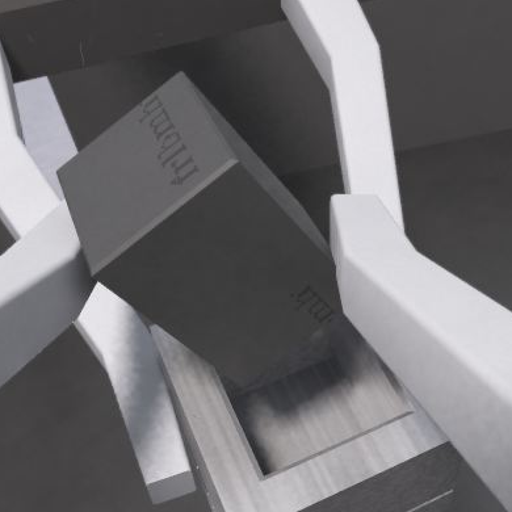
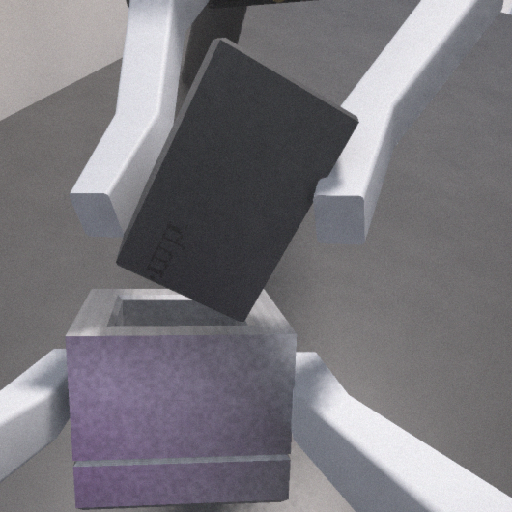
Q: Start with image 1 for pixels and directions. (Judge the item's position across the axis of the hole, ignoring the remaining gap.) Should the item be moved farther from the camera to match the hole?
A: No
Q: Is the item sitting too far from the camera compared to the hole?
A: Yes
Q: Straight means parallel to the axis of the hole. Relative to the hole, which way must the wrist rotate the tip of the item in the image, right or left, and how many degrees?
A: Left, 28 degrees
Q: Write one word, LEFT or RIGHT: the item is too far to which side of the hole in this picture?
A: LEFT
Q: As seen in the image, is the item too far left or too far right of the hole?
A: Too far left
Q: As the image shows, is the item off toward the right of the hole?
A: No
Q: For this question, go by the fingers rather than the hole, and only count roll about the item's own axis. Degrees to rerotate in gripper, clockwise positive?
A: +25°
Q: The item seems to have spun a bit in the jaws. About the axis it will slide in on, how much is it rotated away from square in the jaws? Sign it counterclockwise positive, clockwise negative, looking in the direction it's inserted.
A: 25°
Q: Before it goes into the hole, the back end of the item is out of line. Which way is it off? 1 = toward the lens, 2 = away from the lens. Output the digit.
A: 1
